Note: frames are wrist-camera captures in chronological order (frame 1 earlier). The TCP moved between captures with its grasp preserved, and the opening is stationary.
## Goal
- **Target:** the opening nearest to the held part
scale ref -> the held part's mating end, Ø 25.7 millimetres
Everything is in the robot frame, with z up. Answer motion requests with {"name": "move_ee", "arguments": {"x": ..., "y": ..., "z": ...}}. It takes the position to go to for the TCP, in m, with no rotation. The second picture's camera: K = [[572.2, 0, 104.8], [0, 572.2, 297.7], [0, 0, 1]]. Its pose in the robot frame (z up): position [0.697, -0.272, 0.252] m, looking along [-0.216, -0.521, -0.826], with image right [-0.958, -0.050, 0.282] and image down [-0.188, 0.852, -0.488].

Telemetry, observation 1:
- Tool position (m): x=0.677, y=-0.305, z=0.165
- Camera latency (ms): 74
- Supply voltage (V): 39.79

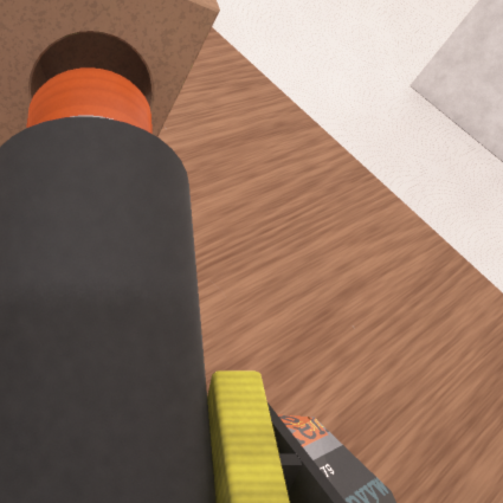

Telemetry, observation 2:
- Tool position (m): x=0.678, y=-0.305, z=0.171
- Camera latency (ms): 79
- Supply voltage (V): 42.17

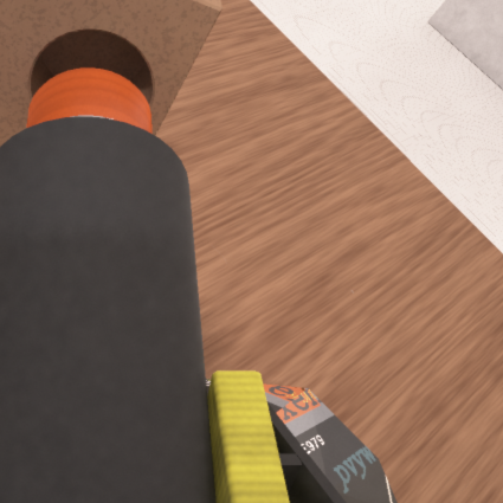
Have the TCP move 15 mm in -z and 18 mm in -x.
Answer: {"name": "move_ee", "arguments": {"x": 0.660, "y": -0.305, "z": 0.156}}
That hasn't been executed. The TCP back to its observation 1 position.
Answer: {"name": "move_ee", "arguments": {"x": 0.677, "y": -0.305, "z": 0.165}}
